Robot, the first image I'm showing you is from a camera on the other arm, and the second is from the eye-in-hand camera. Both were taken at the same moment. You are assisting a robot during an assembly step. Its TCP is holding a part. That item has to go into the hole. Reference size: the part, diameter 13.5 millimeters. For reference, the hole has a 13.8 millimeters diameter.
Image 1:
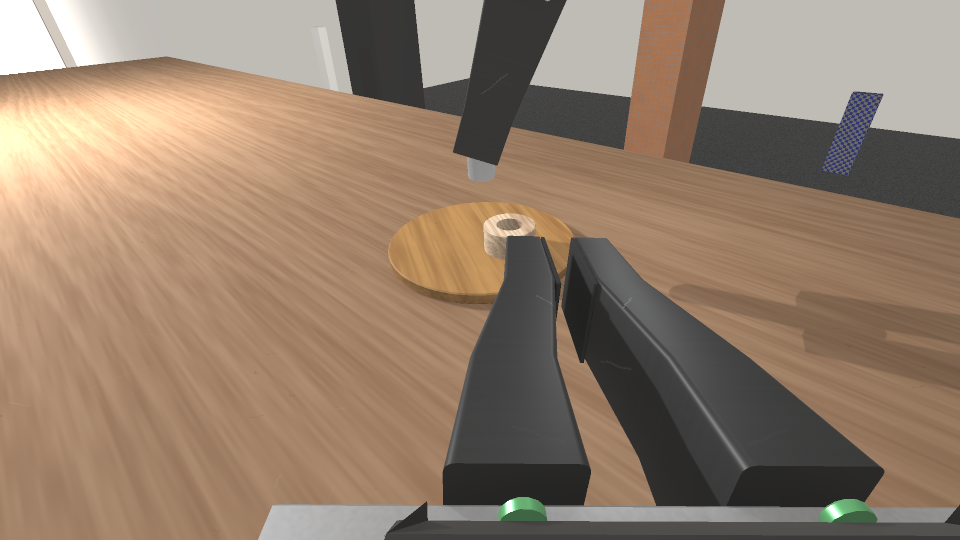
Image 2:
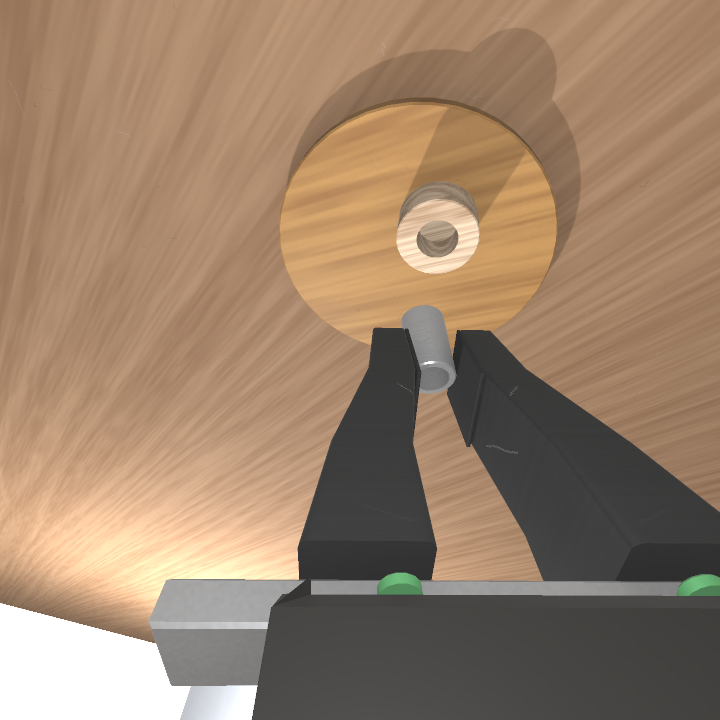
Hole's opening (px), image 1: (509, 224)
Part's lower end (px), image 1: (481, 175)
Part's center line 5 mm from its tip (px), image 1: (481, 166)
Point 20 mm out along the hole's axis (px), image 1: (509, 188)
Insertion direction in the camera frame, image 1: [0.04, 0.84, 0.54]
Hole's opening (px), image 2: (437, 239)
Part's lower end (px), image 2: (422, 321)
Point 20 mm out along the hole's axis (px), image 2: (437, 274)
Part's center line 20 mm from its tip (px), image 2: (430, 368)
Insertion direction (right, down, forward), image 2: [0.13, -0.72, 0.69]
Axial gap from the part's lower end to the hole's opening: 26.2 mm
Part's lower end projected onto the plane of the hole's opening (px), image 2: (424, 274)
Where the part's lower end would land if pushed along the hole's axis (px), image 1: (483, 222)

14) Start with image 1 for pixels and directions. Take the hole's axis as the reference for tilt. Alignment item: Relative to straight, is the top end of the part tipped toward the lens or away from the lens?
The top end is tipped 8° toward the lens.

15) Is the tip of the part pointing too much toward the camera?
No

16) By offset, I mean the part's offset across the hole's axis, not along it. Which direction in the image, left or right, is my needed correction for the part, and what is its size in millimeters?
Right, 13.7 mm

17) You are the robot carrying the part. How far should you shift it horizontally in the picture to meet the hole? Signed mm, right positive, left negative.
+13.7 mm

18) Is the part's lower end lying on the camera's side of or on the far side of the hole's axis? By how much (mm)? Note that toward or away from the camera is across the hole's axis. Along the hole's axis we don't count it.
Far side, 3.3 mm

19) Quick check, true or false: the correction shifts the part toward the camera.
True

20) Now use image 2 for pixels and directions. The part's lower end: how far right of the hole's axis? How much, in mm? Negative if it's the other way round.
-4.1

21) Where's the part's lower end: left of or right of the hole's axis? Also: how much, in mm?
Left, 4.1 mm
